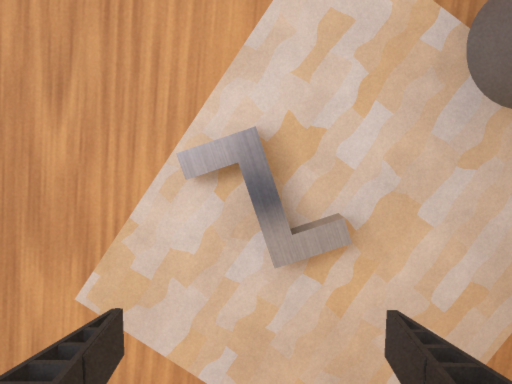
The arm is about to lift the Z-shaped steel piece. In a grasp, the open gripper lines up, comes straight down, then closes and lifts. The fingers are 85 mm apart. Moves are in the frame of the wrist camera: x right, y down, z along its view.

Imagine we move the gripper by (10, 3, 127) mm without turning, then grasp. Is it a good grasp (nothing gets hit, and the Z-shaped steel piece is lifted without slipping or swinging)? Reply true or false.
false

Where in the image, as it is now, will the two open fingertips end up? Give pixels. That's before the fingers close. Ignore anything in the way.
(204, 267) and (337, 268)

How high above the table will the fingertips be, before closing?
8 mm
